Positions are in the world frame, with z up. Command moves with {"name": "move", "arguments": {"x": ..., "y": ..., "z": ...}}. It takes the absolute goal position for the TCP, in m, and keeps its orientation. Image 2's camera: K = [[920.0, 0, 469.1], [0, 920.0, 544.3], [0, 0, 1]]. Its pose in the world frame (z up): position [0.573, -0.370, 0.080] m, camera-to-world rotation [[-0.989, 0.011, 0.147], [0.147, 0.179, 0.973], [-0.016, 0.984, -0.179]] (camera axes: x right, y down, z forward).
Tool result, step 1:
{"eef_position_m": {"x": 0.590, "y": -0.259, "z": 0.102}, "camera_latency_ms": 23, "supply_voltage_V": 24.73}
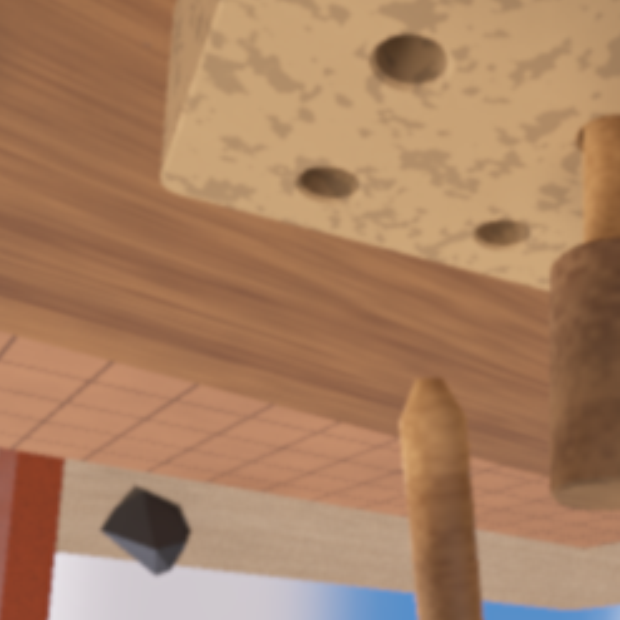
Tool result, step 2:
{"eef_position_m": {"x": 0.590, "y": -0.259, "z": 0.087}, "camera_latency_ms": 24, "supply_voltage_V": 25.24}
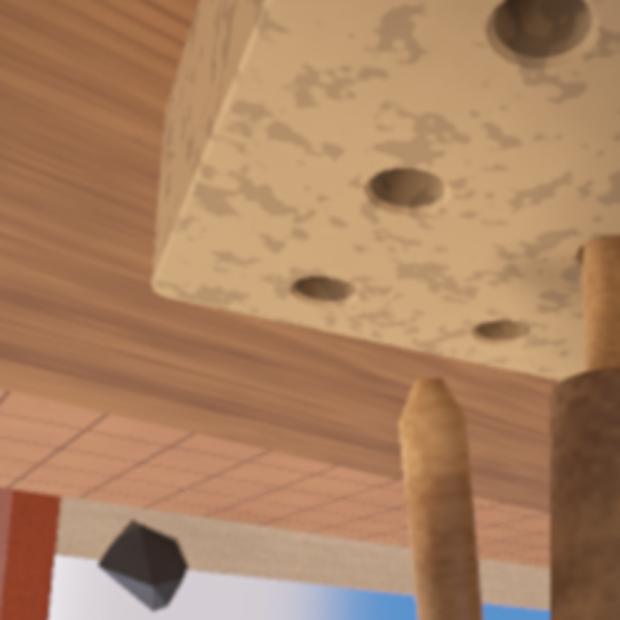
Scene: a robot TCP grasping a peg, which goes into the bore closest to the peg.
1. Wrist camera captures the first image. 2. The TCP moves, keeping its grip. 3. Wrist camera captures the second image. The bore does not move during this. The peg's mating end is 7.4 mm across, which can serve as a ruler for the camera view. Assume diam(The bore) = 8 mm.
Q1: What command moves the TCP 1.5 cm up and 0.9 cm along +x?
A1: {"name": "move", "arguments": {"x": 0.599, "y": -0.259, "z": 0.102}}
